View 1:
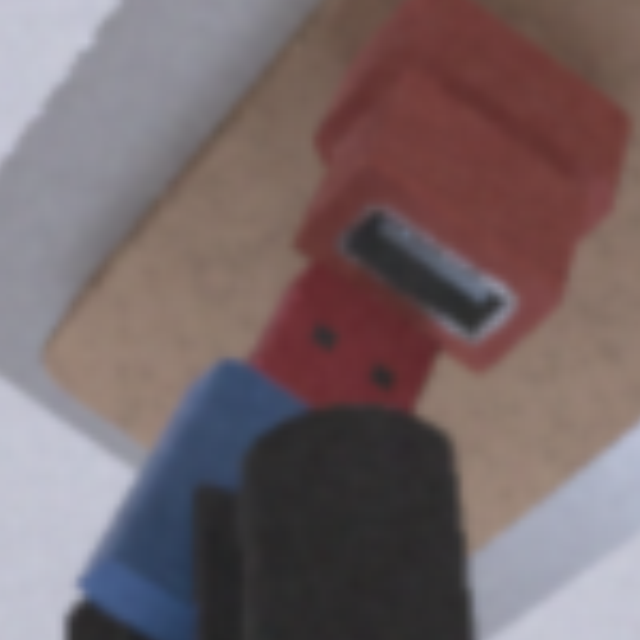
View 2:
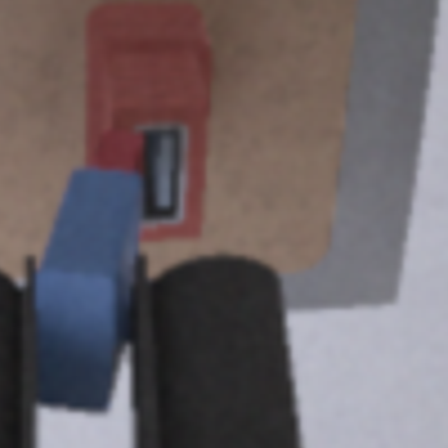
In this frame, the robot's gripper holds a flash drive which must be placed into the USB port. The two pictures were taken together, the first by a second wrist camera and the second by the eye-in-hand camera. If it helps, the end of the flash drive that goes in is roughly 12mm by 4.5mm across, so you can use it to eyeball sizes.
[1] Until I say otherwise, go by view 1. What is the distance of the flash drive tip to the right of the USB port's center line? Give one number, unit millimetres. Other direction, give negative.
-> -3.0
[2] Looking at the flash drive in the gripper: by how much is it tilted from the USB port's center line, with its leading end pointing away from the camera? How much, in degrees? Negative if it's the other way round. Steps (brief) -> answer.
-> If it were straight, the flash drive would be seen about 43° from end-on
It's seen about 54° from end-on
Its back end leans 54 - 43 = 11° further from the camera, so its leading end points nearer to the camera
So: -11
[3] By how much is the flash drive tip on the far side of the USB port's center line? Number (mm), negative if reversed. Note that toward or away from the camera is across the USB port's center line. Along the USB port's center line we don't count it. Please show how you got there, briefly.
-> View 1: leading end at (367, 312), USB port at (425, 273)
View 2: leading end at (122, 175), USB port at (158, 175)
Let g be the gap along the axis, d the offset away from view 1's camera, and s the offset to the right in view 1
s ≈ -3.0 mm
In view 1 it looks 4.2 mm out along the axis: 0.66 g + 0.75 d + 0.01 s = 4.2
In view 2 it looks -3.9 mm across the axis (right is positive): -0.99 d + 0.15 s = -3.9
Solving: g = 2.4 mm, d = 3.5 mm
So: 3.5
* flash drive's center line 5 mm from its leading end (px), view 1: (342, 362)
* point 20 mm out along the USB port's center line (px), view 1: (354, 457)
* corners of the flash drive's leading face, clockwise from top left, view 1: (289, 280), (316, 255), (446, 344), (416, 367)
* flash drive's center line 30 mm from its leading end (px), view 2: (74, 344)
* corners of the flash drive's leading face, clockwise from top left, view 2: (103, 127), (144, 131), (140, 221), (101, 217)
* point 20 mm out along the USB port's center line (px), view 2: (174, 280)
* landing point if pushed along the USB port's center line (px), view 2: (121, 163)
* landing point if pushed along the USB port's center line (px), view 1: (375, 292)
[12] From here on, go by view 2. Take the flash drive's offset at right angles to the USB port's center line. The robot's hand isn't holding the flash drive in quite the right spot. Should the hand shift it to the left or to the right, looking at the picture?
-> It should shift it to the right.
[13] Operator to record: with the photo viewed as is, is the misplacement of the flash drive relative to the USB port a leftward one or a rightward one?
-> Leftward
